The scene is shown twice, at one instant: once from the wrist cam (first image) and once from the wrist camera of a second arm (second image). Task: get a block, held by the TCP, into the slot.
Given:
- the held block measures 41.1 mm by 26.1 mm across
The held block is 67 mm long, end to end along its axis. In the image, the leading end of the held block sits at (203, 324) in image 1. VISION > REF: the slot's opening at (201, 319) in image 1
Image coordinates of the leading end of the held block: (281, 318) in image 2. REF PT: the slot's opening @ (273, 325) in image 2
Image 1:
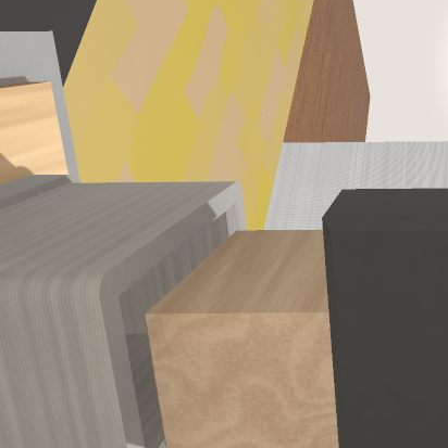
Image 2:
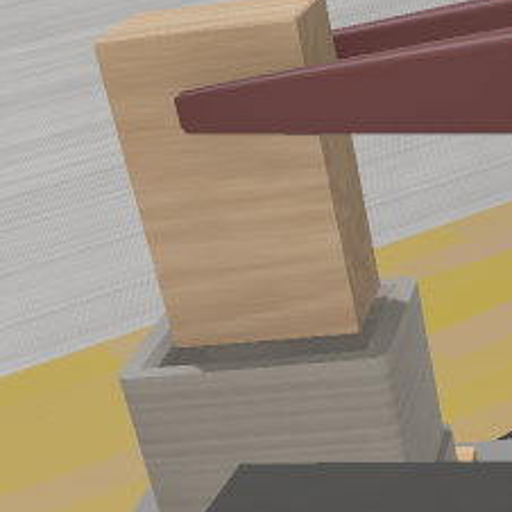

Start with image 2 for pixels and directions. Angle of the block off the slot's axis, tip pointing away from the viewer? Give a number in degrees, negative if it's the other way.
0

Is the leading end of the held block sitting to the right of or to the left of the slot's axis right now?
right

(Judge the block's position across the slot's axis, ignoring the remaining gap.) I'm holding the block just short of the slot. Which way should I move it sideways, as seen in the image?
Left.

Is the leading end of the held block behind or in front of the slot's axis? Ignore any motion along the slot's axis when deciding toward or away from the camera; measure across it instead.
in front

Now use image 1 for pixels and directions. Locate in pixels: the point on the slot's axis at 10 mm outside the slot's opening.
(249, 319)

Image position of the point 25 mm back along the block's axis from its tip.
(327, 323)

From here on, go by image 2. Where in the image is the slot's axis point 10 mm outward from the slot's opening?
(263, 284)

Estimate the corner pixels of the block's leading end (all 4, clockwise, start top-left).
(211, 303), (378, 288), (357, 334), (179, 348)

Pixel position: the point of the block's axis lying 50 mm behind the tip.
(230, 98)

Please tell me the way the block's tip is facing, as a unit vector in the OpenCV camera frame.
[0.13, 0.87, 0.48]

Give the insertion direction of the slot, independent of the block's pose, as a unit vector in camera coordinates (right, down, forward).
[0.13, 0.87, 0.48]

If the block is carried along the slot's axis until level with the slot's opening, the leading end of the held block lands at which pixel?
(283, 324)

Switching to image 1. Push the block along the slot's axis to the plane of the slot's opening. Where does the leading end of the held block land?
(196, 324)

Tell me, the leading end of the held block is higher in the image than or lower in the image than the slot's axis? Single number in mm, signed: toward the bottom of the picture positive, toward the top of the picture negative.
1
